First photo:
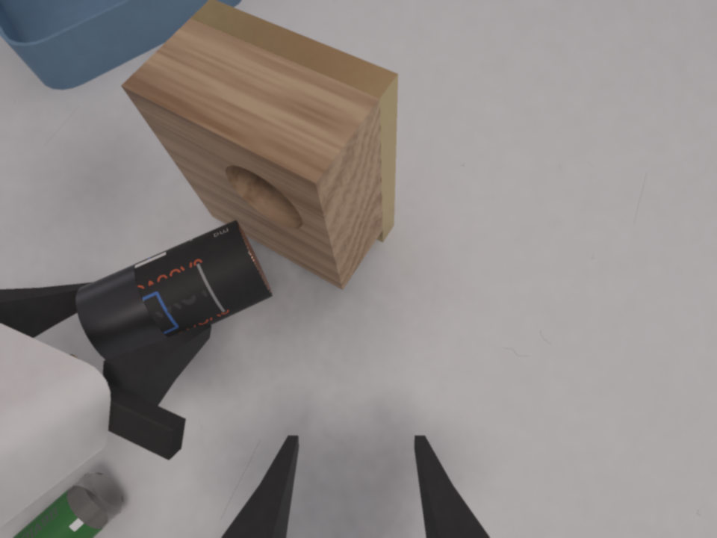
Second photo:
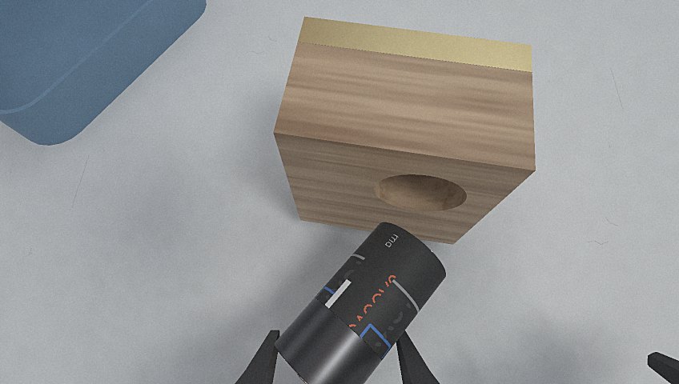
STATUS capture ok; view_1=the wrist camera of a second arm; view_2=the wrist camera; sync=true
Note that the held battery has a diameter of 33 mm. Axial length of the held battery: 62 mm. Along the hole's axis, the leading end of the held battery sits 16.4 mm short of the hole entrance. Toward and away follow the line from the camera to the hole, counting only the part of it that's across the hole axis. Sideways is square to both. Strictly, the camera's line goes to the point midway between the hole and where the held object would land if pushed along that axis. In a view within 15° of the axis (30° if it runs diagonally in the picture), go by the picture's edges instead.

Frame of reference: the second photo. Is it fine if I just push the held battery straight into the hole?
No. Swing the held battery's rear end 31° to the right and 6° away from the viewer, pivoting on its leading end. Shift the held battery 1.0 mm to the right and 18.8 mm toward the viewer. Then slide it straight in.
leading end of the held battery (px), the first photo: (255, 258)
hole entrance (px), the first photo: (264, 199)
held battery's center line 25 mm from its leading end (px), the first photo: (194, 285)
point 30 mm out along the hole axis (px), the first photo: (213, 263)
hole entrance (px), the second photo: (419, 194)
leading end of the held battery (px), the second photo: (411, 250)
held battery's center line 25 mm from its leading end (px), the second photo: (371, 298)
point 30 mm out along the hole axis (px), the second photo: (411, 274)
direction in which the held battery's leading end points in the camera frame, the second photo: [0.66, -0.69, 0.30]
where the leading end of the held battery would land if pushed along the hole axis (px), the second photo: (414, 212)
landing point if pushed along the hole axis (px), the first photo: (279, 226)
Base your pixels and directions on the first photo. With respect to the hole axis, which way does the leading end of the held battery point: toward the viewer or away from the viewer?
toward
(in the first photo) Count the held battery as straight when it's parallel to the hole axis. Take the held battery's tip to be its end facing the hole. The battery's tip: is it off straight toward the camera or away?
Toward, by 16°.
